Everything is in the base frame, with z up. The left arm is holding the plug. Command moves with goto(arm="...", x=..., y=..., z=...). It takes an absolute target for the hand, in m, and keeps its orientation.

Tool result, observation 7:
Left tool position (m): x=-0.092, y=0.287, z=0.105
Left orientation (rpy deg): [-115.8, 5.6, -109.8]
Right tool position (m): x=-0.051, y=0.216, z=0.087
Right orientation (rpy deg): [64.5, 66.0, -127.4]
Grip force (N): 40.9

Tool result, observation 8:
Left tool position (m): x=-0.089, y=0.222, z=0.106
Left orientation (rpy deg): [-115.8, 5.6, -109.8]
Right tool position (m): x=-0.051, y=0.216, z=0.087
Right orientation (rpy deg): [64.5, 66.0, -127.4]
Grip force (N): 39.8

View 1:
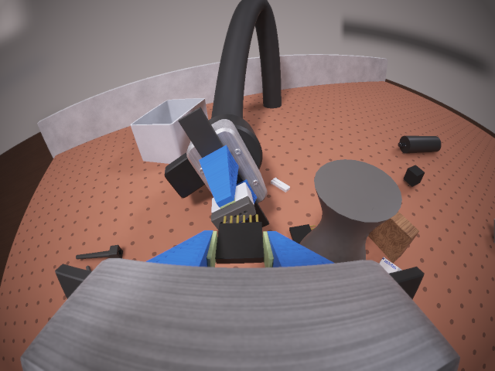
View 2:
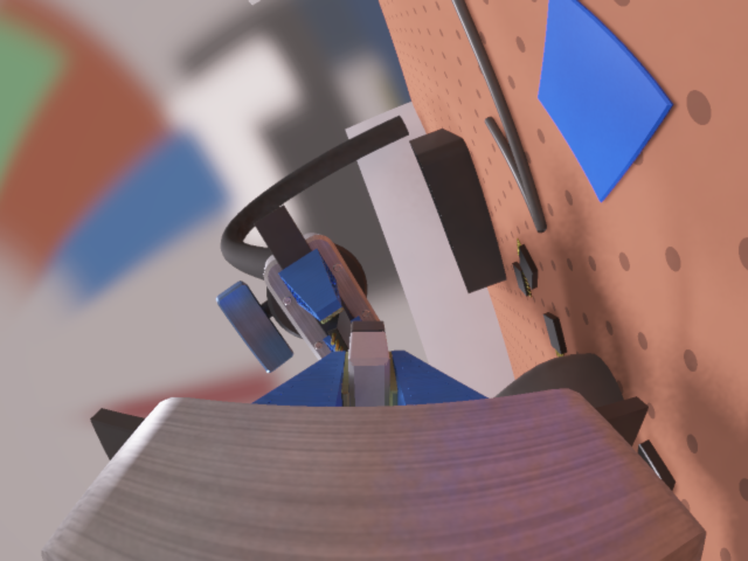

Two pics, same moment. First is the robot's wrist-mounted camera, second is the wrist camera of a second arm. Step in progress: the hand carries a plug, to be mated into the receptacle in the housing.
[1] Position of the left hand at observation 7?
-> x=-0.092, y=0.287, z=0.105
